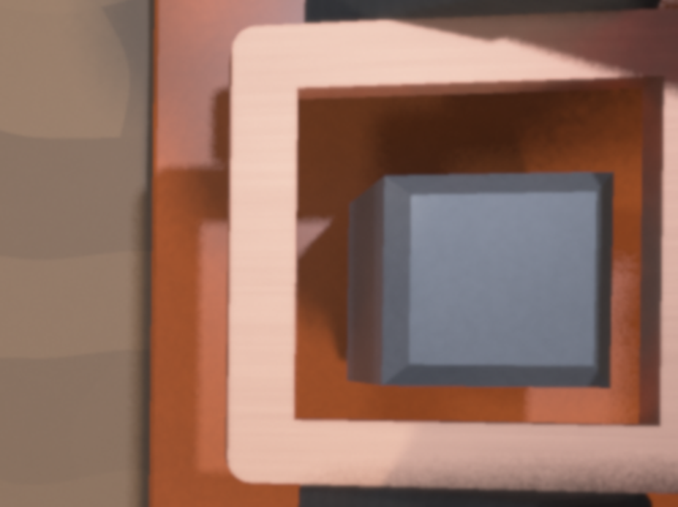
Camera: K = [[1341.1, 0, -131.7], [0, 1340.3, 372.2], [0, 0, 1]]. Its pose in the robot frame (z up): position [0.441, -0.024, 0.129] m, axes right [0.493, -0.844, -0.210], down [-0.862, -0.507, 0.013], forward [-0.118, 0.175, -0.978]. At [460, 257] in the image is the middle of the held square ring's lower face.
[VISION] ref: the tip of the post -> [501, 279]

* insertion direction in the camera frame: [0.21, -0.01, 0.98]
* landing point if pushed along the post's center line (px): [451, 260]
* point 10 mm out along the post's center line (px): [531, 272]
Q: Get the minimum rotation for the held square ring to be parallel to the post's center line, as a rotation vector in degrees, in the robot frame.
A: [0, -1, 0]
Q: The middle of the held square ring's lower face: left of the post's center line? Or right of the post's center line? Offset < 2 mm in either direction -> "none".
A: left
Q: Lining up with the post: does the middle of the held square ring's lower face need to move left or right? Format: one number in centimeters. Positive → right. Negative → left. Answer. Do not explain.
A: 0.42
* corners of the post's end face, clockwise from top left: [411, 194], [596, 191], [593, 365], [409, 364]
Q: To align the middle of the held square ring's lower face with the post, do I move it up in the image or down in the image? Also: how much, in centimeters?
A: down, 0.17 cm
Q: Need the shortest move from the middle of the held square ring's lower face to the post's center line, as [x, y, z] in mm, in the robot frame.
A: [0.6, -4.5, 0.0]
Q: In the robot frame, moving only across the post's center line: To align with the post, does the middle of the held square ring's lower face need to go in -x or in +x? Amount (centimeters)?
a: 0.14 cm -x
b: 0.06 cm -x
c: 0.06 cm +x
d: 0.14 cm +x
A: c
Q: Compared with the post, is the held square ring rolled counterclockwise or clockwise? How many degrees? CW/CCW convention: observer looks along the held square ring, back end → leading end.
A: 0°
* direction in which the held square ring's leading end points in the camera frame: [0.21, 0.00, 0.98]
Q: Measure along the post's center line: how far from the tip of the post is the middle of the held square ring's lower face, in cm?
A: Hard to tell from nearly end-on: roughly 0.00 to 1.40 cm. A look from the side would settle it.
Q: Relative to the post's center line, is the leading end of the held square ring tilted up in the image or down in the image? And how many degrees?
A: down, 1°
